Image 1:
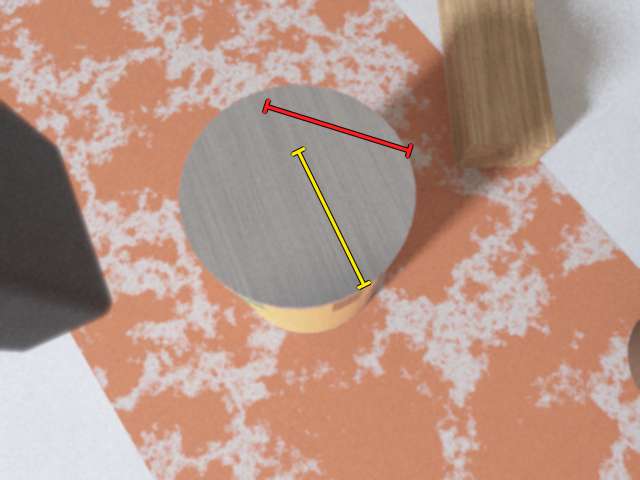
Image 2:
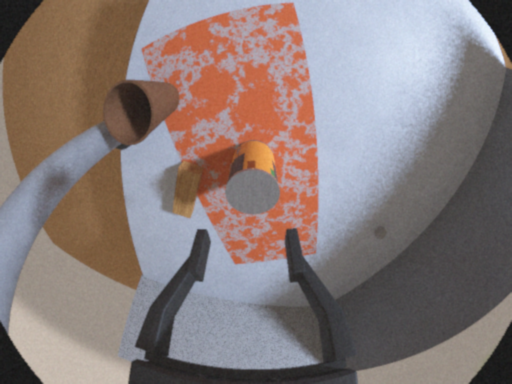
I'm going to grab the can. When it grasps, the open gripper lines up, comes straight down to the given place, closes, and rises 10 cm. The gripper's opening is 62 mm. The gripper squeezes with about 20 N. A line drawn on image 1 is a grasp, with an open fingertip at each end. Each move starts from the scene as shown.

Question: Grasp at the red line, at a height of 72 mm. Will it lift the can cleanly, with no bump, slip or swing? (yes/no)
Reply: no

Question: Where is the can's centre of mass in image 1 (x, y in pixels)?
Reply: (304, 235)

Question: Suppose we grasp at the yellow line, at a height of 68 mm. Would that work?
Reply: No.
